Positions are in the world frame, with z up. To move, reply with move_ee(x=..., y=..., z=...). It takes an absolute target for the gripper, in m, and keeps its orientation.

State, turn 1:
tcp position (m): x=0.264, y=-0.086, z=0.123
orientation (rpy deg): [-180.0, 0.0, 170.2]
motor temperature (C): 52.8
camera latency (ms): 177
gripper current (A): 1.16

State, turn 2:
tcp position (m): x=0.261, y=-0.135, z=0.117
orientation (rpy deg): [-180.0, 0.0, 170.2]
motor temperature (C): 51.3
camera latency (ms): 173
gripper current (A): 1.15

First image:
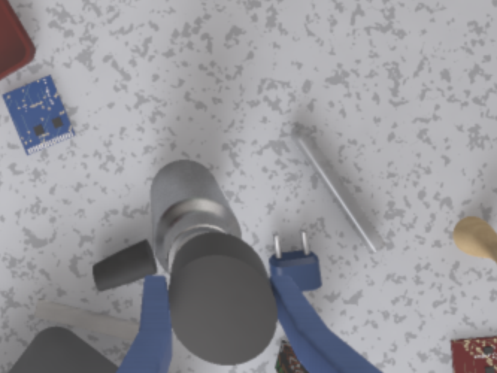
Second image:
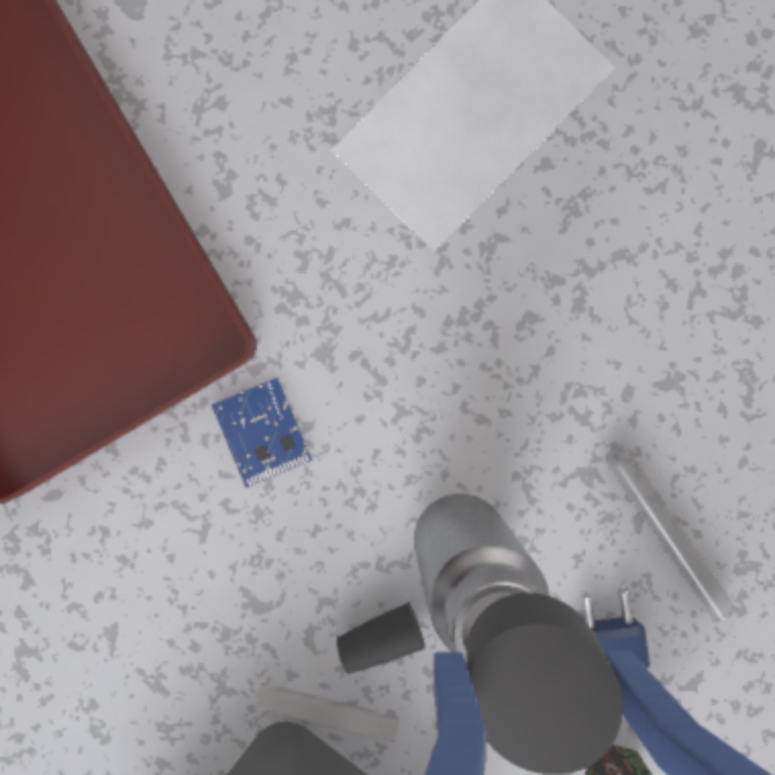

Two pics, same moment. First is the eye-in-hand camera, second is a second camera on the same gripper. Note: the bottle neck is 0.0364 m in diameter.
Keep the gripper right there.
move_ee(x=0.261, y=-0.135, z=0.117)

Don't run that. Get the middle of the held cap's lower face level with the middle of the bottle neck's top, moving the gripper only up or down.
move_ee(x=0.261, y=-0.135, z=0.090)

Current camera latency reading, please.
173 ms

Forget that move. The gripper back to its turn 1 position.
move_ee(x=0.264, y=-0.086, z=0.123)
